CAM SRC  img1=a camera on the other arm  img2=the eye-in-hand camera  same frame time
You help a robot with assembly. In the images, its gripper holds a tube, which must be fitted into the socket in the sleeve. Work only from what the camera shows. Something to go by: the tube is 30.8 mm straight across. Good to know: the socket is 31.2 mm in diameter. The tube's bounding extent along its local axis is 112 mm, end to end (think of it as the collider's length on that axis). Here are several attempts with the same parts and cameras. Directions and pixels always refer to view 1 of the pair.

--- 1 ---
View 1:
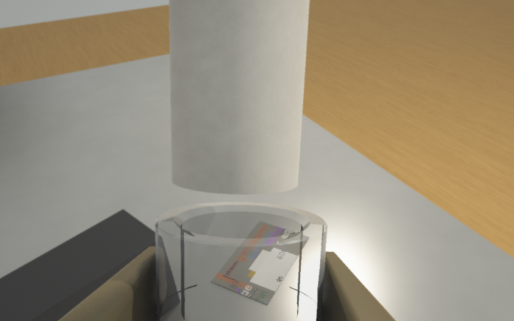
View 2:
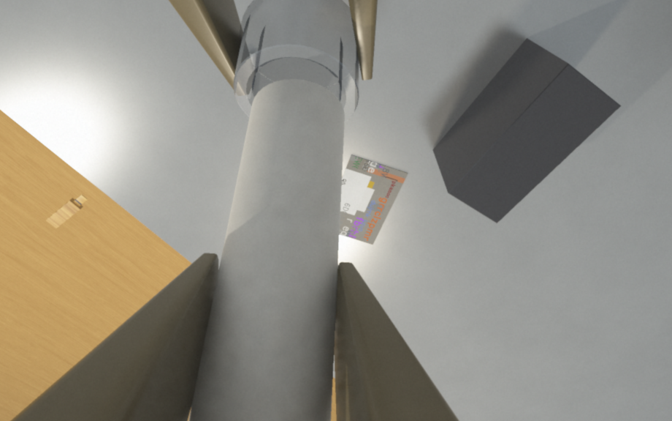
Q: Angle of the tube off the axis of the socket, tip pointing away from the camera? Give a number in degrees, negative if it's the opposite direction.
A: +2
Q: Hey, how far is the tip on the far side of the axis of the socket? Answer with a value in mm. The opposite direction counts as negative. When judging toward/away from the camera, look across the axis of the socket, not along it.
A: -1.5
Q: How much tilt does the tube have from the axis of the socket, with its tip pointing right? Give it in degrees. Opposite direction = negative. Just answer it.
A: 0

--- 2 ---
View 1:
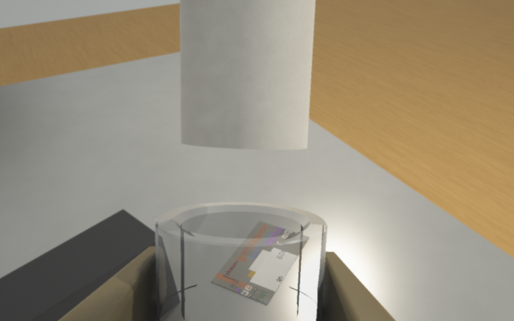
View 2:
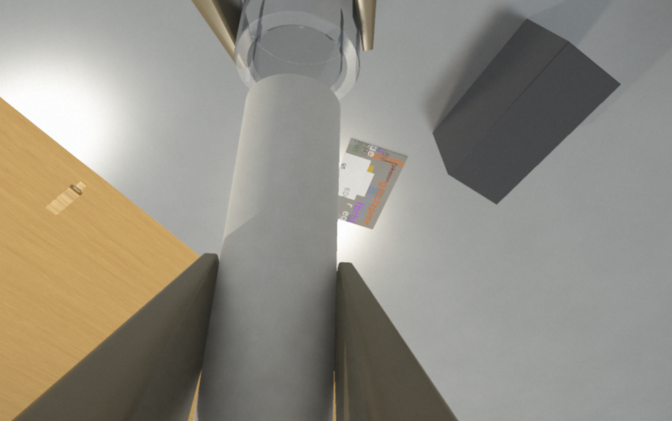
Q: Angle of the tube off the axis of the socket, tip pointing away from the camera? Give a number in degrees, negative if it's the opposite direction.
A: 0
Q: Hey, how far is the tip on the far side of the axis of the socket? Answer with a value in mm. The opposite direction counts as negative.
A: 0.0
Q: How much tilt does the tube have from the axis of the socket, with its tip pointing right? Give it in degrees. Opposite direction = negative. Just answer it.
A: 0

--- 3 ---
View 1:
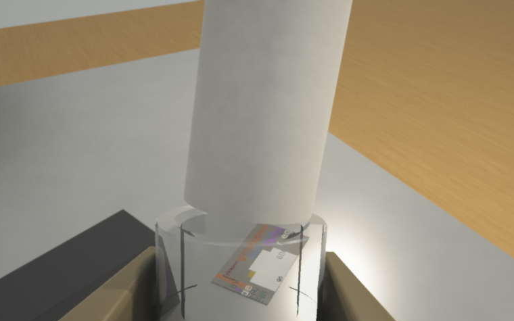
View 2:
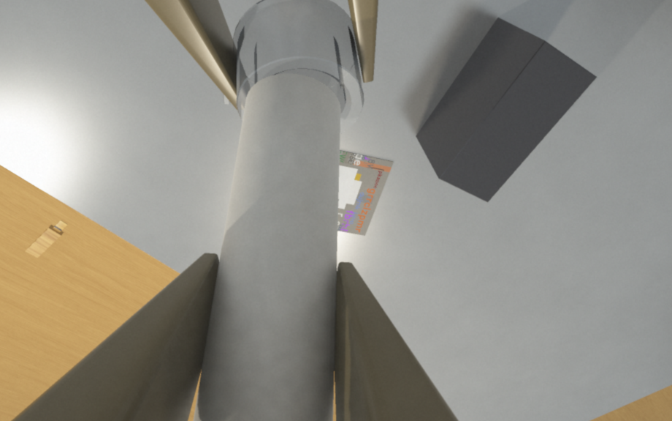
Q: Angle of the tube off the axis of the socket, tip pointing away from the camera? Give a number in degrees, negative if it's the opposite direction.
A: +2
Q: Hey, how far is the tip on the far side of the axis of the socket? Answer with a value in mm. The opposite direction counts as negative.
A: -5.4
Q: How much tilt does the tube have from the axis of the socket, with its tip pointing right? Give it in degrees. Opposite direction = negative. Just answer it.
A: -7

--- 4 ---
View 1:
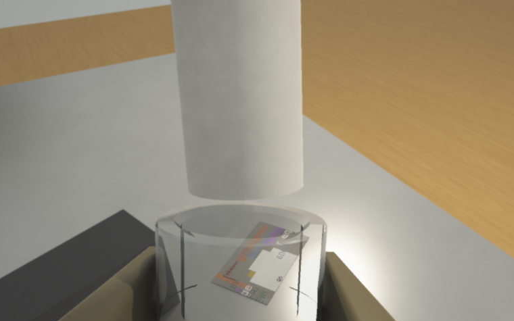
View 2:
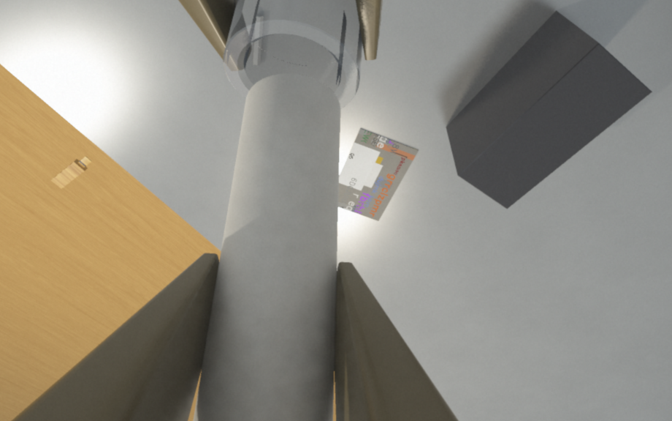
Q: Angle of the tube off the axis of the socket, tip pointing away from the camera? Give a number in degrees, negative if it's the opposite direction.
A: +3
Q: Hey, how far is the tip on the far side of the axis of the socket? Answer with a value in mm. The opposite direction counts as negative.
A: +6.7
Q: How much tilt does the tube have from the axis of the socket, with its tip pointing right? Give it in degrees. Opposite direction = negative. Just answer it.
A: +4

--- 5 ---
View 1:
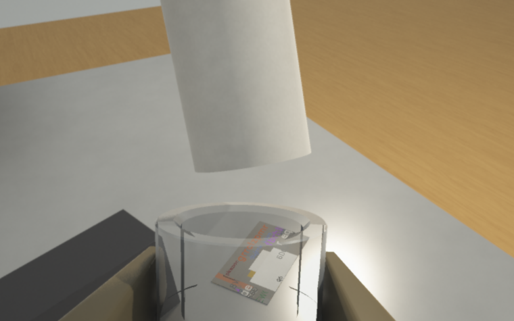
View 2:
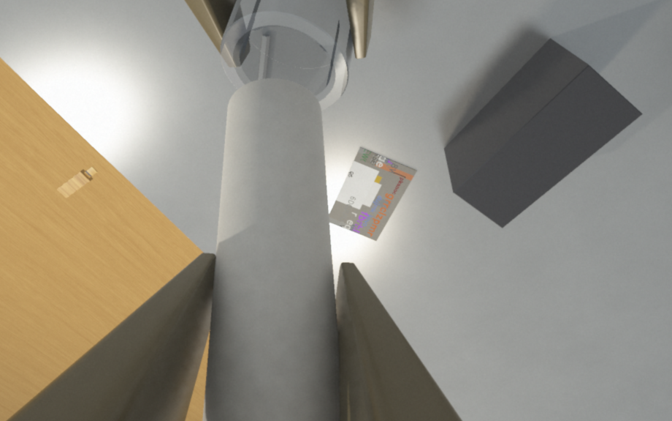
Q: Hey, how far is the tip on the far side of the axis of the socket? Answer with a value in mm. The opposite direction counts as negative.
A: +5.4
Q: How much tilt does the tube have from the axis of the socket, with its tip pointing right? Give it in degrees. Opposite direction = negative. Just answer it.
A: +11
